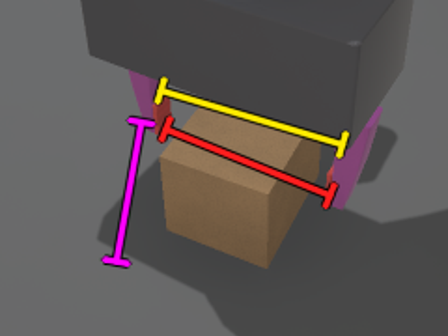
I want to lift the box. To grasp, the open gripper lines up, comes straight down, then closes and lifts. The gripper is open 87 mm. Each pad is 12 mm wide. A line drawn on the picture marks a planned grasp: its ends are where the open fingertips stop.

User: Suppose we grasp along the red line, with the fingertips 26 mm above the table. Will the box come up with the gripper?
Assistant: Yes
